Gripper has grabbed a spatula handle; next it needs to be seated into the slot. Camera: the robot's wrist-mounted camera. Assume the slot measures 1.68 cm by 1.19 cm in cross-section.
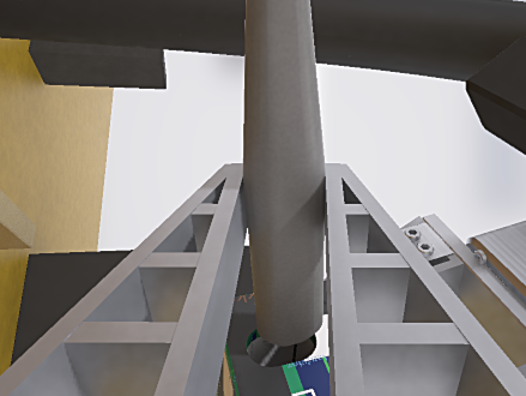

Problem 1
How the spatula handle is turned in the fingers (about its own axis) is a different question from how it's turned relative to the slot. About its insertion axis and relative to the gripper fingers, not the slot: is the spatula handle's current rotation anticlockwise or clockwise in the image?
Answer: anticlockwise
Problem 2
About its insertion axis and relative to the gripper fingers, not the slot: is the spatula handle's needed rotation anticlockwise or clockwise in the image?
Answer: clockwise
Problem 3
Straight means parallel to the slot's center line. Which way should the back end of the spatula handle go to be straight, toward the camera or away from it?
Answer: Away from the camera, by 2°.
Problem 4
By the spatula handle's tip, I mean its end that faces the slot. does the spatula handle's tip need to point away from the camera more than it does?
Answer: no
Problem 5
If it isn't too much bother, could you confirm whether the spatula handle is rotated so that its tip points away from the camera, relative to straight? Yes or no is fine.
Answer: Yes
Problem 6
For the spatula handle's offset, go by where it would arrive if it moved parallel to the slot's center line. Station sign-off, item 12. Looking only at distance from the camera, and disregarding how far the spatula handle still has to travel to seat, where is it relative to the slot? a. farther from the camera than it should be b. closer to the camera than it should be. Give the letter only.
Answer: a
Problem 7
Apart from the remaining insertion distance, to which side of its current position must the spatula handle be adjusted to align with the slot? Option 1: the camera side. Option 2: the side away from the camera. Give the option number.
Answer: 1
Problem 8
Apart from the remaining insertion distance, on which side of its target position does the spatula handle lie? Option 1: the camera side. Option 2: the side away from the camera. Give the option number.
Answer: 2
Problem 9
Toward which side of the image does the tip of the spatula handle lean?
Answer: Right
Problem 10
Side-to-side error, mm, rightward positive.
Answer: 1.8 mm
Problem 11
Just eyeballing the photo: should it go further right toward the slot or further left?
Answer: It should go further left.
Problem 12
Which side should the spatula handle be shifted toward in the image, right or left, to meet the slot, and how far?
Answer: Left, 1.8 mm
